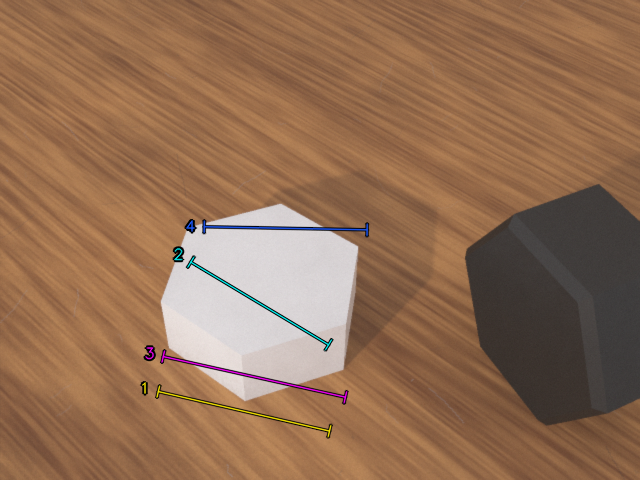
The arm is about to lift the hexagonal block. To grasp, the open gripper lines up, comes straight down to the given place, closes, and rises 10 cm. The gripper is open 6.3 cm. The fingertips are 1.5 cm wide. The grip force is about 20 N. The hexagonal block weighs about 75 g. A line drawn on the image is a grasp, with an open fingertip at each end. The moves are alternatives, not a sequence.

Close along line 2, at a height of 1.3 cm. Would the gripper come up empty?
Yes.

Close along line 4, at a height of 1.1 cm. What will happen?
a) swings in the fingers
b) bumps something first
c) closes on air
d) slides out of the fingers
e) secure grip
d
